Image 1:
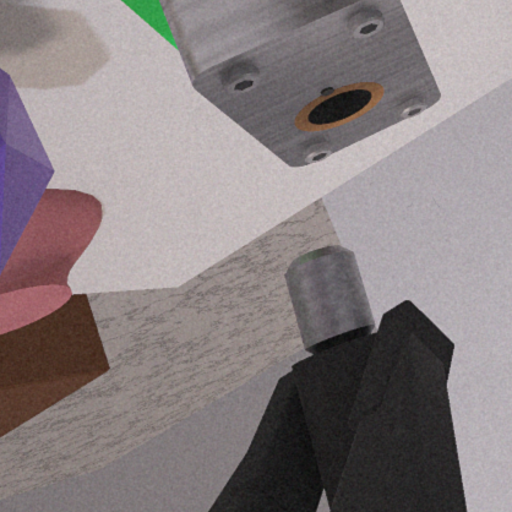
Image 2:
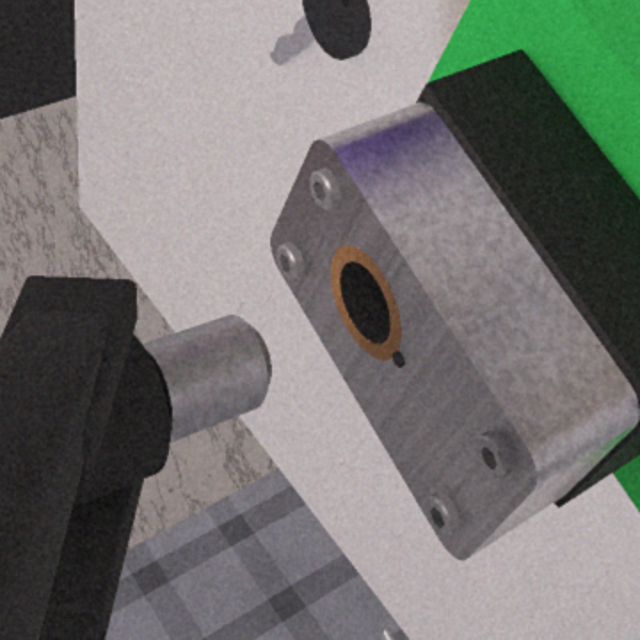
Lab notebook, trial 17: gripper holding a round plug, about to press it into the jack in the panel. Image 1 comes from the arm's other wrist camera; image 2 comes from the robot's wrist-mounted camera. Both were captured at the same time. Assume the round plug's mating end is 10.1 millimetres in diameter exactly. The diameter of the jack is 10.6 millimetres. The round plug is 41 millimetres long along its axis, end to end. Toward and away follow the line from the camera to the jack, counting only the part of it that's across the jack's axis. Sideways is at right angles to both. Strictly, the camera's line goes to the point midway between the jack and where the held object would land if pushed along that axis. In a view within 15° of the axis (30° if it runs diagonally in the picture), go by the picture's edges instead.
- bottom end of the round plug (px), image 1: (316, 254)
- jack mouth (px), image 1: (340, 107)
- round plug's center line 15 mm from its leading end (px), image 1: (345, 354)
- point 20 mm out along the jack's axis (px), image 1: (389, 217)
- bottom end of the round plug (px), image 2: (253, 357)
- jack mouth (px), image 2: (364, 302)
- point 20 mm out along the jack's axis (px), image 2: (223, 369)
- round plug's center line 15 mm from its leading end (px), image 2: (125, 404)
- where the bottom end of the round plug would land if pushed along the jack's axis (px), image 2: (409, 283)
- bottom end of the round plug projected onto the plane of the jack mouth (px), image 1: (266, 130)
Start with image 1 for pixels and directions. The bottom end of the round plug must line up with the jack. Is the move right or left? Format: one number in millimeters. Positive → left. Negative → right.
-12
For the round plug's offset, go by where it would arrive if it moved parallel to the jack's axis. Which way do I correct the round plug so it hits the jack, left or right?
right
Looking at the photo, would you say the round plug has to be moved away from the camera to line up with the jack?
Yes
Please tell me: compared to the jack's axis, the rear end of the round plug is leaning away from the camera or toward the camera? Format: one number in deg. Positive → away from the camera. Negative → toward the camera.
4
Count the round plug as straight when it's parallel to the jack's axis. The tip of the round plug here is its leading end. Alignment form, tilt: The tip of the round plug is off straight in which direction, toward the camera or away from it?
The tip is off straight by 4° toward the camera.
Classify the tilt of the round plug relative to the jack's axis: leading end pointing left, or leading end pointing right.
right
